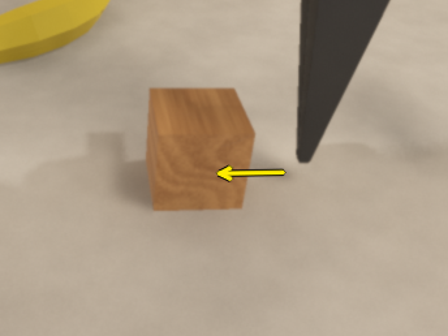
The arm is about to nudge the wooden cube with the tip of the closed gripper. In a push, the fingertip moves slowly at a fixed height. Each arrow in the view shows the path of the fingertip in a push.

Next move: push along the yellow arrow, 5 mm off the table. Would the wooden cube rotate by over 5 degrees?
No
